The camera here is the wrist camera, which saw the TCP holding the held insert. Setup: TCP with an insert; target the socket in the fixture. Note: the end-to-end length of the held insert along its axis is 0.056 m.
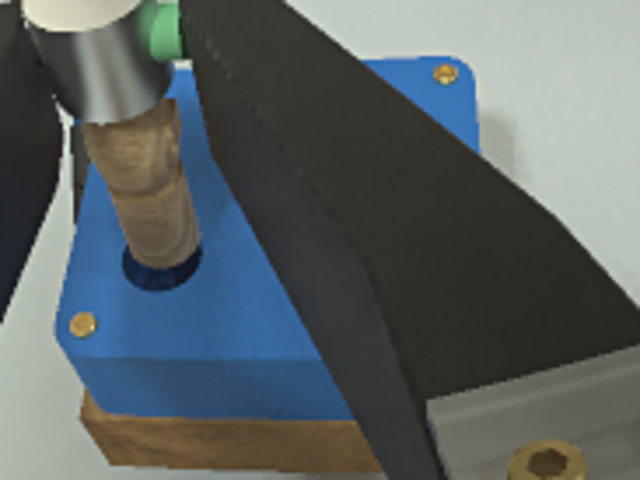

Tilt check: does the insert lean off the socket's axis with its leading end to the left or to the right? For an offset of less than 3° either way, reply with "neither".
neither
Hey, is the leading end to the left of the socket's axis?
No
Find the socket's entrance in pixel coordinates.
x=161, y=257
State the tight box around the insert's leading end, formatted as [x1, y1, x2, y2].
[131, 212, 199, 267]
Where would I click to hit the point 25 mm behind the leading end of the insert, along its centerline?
x=133, y=142
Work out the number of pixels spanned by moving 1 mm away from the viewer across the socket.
4.7
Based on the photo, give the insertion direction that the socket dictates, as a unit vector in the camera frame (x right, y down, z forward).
[0.20, 0.69, 0.69]
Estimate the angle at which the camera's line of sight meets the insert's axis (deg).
39
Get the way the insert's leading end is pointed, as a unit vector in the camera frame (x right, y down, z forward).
[0.17, 0.72, 0.67]
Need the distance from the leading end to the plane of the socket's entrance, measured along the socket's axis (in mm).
2.7
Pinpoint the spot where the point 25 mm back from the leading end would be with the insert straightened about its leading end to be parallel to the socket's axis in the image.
x=129, y=147
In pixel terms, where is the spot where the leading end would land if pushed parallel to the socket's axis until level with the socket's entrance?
x=168, y=248
